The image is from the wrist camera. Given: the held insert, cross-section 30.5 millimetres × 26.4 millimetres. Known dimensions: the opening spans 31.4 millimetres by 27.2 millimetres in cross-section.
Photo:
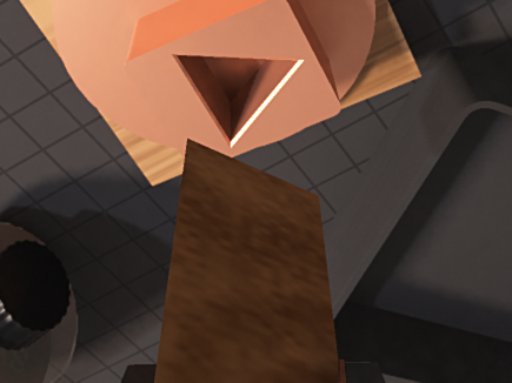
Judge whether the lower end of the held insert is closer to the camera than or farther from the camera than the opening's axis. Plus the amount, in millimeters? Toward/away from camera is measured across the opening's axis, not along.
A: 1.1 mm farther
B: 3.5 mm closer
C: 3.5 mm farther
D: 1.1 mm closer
D
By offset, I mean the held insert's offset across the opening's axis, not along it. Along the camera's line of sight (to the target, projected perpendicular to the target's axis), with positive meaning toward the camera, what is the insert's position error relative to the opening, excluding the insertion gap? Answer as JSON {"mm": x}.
{"mm": 1.1}
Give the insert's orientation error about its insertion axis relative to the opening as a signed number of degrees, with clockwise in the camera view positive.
25°
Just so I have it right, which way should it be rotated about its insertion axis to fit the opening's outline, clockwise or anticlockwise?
Anticlockwise
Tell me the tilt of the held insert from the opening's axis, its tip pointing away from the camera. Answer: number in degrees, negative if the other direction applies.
-1
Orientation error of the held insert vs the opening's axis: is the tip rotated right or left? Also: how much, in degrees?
2° right
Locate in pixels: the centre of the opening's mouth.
(235, 88)
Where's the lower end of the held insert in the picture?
(233, 196)
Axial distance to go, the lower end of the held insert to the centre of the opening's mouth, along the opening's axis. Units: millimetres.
38.0 mm
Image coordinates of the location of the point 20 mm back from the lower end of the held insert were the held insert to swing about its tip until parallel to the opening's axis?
(234, 281)
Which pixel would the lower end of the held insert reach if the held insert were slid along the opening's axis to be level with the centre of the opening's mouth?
(231, 85)
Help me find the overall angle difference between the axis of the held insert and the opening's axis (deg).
2
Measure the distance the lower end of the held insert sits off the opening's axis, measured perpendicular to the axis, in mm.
1.5
